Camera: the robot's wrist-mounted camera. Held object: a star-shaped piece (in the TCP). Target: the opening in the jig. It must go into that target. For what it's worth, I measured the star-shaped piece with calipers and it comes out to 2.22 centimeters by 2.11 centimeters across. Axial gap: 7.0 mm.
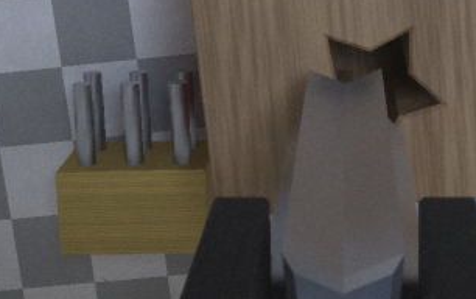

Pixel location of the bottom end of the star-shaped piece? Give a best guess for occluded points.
(345, 115)
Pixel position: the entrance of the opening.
(373, 89)
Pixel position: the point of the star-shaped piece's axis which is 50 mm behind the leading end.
(344, 206)
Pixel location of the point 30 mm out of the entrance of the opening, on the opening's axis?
(377, 133)
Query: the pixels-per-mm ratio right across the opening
5.1
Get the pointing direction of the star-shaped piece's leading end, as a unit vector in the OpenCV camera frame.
[0.05, -0.18, 0.98]
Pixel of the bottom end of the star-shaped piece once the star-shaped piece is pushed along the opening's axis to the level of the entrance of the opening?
(345, 105)
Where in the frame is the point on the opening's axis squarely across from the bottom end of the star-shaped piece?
(374, 98)
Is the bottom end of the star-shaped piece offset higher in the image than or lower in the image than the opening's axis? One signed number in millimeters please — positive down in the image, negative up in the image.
3.3
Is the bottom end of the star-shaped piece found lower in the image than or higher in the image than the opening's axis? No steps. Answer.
Lower
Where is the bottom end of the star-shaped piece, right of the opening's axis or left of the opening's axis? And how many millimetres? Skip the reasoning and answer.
Left, 5.5 mm
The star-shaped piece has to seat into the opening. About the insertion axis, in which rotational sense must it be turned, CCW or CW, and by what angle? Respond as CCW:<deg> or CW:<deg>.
CCW:5
